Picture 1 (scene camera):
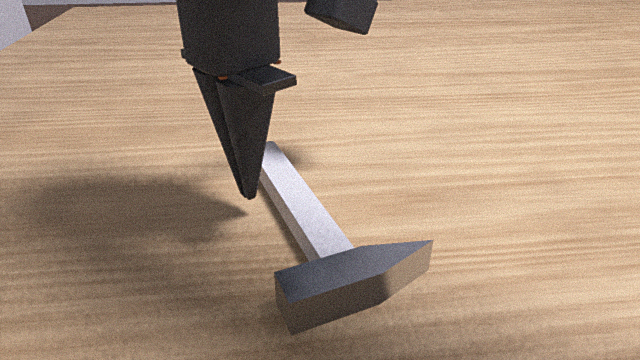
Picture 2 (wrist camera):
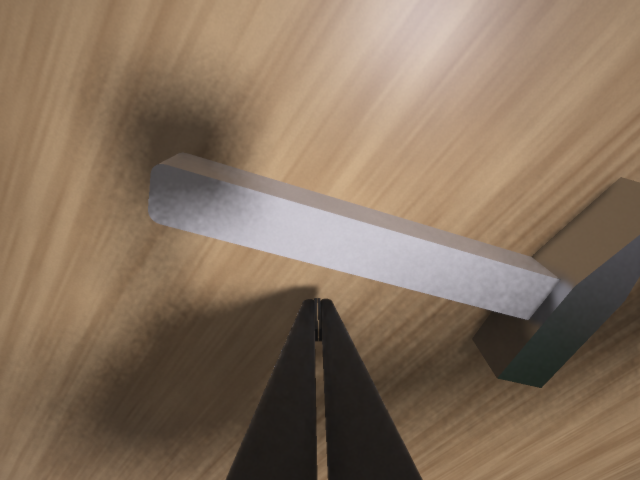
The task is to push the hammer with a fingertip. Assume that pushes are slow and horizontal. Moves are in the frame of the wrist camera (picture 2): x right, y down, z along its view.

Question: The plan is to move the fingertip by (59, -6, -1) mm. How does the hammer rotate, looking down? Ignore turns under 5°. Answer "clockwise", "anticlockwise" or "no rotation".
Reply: clockwise

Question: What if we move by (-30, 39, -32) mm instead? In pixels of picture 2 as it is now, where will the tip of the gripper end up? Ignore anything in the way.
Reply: (216, 455)

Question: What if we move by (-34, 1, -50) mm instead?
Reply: (174, 352)
